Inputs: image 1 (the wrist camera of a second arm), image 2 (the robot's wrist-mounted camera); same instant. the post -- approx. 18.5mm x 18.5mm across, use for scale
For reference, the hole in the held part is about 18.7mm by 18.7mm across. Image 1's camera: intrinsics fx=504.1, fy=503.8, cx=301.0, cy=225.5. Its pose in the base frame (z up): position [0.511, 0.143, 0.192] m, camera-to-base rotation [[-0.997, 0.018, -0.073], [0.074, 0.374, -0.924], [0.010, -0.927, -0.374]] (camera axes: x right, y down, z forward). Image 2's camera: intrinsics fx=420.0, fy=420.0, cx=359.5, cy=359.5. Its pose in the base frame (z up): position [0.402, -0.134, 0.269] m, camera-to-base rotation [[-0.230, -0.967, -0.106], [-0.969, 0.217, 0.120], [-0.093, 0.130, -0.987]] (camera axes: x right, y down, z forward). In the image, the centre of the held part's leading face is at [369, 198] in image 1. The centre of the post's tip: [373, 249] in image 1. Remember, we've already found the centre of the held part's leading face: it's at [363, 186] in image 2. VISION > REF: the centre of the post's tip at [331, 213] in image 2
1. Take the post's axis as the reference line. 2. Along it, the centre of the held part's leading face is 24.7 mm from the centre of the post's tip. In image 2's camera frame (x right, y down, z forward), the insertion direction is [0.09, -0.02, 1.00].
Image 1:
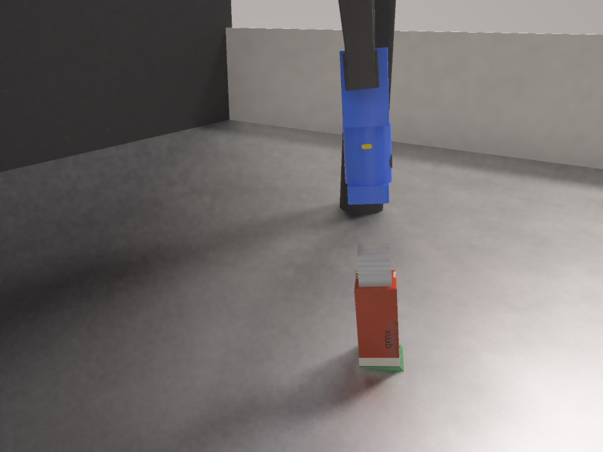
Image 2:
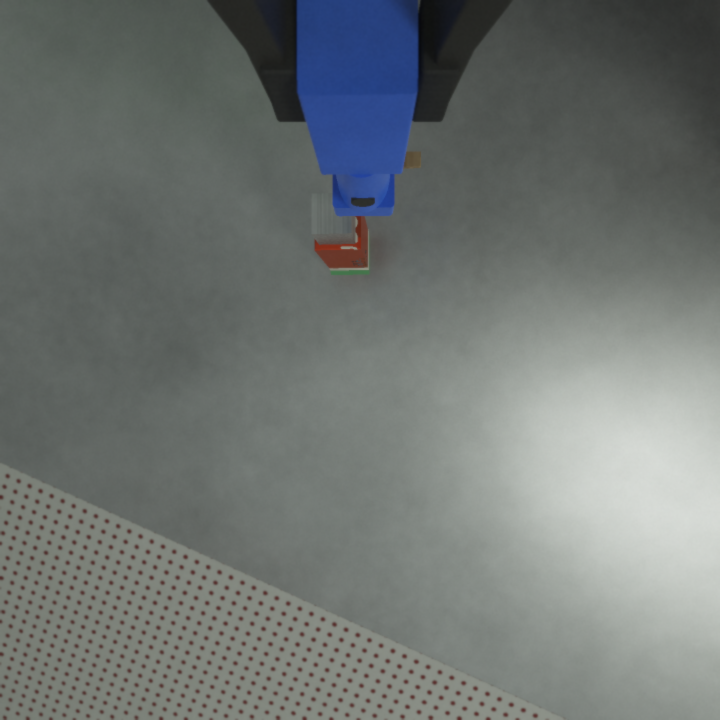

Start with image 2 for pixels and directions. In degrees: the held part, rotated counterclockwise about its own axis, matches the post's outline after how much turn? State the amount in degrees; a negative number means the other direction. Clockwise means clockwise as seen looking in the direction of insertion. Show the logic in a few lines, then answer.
Across its leading end, its midline runs from [334, 187] to [393, 186]
Matched to the post, that would run from [334, 187] to [393, 186]
So it's rolled about 0°
Final answer: 0
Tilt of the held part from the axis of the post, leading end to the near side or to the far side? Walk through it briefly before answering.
If it were straight, the held part would be seen about 22° from end-on
It's seen about 20° from end-on
Its rear end leans 22 - 20 = 2° to the near side, so its leading end points to the far side
Final answer: far side
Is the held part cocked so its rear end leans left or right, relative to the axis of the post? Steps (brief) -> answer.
Leading end at [363, 186]
50 mm back along its center line: [360, 118]
If it were straight, that would be at [348, 115]
The difference has a component of 10.6 px right
At about 3.68 px/mm, that's 10.6 / 3.68 = 2.9 mm
Its rear end leans asin(2.9 / 50) = 3° that way, so its leading end points left
Final answer: right
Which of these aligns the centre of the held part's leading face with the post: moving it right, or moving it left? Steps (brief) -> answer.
Leading end at [363, 186], post at [331, 213]
Gap along the axis ≈ 24.7 mm
Pushed straight on, it lands at [368, 208]
Its miss has a component of 36.8 px right
Scale that way ≈ 2.21 px/mm
Offset = 36.8 / 2.21 = 16.7 mm
Final answer: left
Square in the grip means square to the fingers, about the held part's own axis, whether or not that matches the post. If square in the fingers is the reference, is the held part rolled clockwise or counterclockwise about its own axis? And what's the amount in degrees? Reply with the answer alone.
0°
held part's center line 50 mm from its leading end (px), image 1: [366, 111]
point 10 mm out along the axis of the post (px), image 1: [372, 233]
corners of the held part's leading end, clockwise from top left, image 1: [350, 194], [388, 193], [389, 203], [347, 204]
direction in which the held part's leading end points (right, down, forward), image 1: [0.07, 0.95, 0.30]
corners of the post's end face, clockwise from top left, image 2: [311, 193], [351, 192], [351, 233], [311, 234]
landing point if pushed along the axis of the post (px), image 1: [371, 237]
